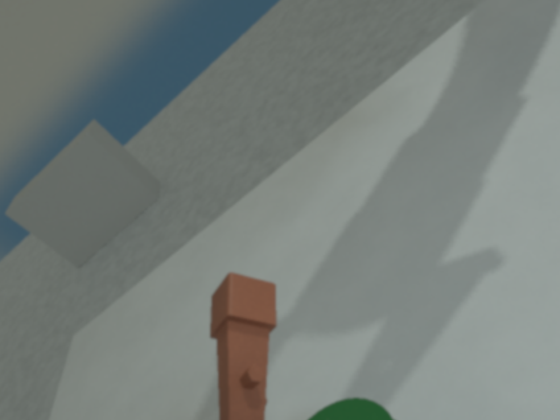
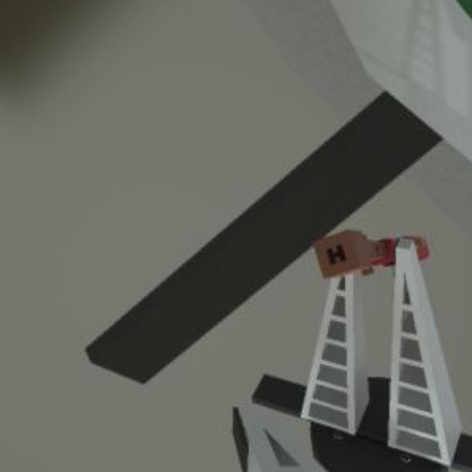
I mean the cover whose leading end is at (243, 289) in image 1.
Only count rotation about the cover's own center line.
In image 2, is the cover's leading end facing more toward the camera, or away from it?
Toward
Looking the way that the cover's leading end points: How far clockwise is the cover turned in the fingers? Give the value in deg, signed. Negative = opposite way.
29
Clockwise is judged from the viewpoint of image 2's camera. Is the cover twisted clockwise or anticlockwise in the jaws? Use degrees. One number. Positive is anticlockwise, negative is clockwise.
29
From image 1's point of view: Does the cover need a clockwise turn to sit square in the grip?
No
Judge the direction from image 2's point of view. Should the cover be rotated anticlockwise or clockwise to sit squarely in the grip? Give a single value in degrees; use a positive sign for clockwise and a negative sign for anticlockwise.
29
